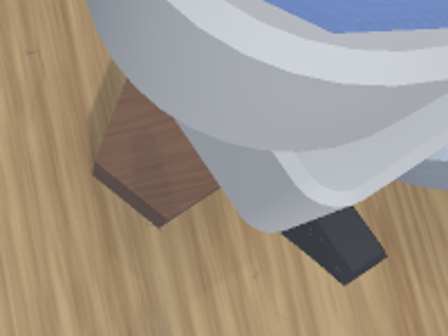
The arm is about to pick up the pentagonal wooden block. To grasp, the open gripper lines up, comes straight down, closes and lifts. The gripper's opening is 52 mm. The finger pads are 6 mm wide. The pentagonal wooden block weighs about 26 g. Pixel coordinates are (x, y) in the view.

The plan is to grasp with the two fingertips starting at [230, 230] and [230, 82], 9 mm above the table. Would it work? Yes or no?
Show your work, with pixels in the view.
Way in: clear.
The fingers overlap it by 19 mm from their tips.
They meet a corner or a slope.
That's too steep for friction to hold.
Answer: No
